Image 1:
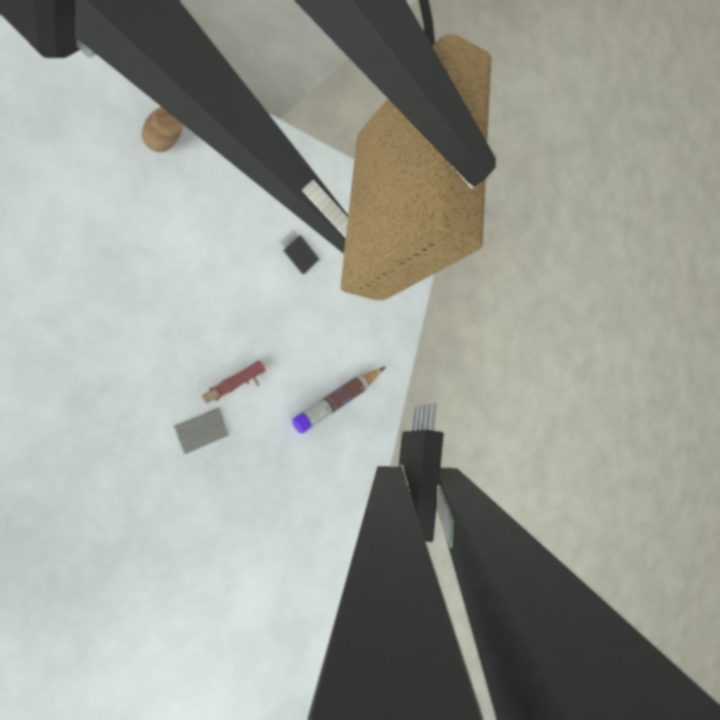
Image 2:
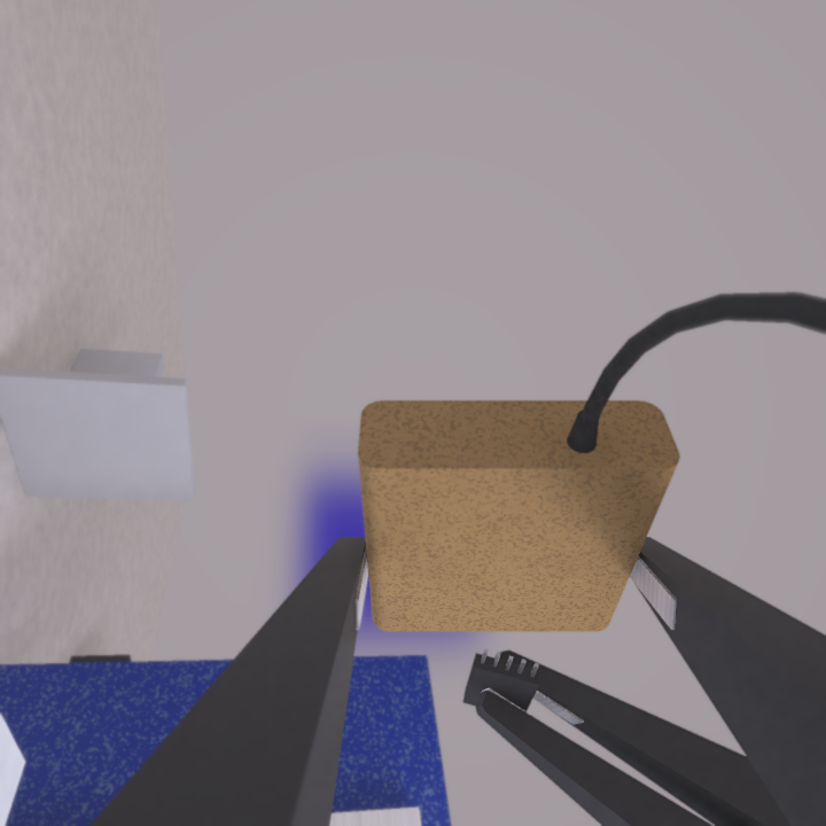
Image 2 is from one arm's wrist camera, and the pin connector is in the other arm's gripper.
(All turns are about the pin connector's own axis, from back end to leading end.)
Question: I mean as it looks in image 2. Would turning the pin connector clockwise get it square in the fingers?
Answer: yes
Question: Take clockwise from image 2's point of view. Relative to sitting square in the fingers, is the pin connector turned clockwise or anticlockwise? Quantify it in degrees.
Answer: 11° anticlockwise
